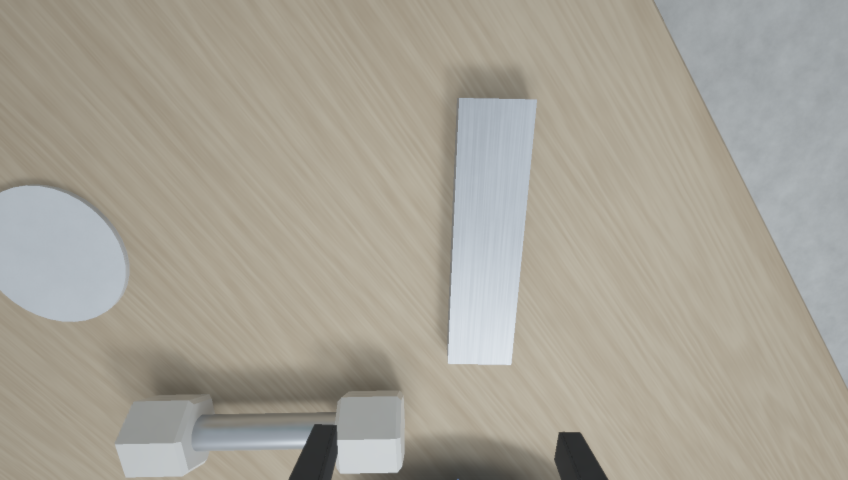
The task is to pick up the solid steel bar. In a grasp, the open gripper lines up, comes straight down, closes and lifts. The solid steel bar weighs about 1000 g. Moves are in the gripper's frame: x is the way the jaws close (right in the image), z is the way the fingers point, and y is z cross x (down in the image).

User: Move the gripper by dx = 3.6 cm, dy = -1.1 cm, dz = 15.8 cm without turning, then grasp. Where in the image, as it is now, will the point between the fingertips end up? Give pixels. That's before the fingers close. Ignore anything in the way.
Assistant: (492, 240)

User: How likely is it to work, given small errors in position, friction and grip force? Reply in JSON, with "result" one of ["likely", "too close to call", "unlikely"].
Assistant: {"result": "likely"}
